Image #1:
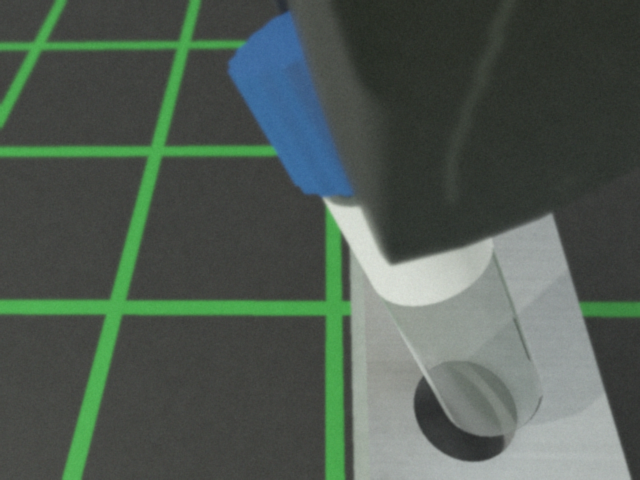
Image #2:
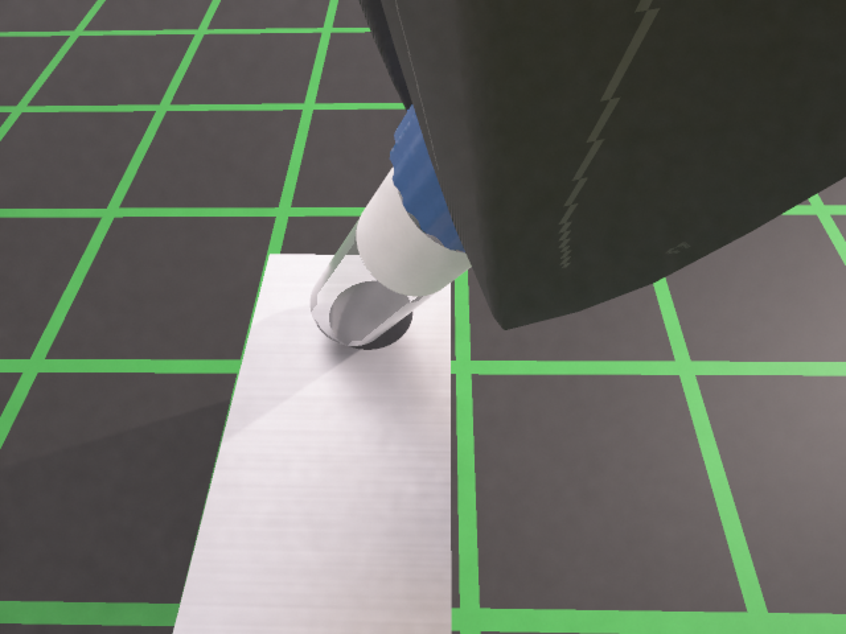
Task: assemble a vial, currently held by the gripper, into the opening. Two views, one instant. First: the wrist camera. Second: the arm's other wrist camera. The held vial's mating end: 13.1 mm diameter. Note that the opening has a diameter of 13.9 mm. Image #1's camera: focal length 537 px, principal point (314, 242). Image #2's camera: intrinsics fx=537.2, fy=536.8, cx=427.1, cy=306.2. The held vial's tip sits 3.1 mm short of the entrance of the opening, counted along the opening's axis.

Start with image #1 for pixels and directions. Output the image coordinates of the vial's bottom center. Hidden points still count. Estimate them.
(492, 394)
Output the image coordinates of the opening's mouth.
(464, 408)
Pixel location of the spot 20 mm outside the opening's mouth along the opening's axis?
(504, 346)
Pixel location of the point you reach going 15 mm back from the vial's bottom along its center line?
(459, 322)
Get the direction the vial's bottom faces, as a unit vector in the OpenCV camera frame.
[0.44, 0.71, 0.55]
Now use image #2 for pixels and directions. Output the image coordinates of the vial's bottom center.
(349, 307)
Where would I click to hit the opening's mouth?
(371, 313)
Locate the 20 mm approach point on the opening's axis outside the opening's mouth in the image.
(355, 229)
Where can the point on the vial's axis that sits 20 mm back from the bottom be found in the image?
(392, 261)
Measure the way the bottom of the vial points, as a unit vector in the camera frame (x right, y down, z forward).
[-0.40, 0.29, 0.87]
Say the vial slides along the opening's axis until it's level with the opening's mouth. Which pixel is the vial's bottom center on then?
(352, 318)
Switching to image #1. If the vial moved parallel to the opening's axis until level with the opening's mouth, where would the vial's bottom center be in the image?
(486, 401)
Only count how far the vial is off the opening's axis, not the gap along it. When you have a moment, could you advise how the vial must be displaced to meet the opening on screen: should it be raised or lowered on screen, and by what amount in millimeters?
Lowered, 0.9 mm
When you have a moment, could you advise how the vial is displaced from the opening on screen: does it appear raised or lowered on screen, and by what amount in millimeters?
Raised, 0.9 mm
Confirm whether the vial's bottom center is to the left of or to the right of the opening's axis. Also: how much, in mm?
3.1 mm right
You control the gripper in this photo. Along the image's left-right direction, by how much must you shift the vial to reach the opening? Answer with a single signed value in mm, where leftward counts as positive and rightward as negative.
+3.1 mm
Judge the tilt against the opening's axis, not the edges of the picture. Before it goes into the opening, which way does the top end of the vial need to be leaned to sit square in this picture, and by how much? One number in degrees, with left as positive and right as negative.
-25°
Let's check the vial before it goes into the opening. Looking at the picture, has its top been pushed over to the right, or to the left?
Left
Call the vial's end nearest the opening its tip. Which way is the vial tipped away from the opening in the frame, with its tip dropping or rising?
dropping
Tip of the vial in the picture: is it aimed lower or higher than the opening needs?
lower
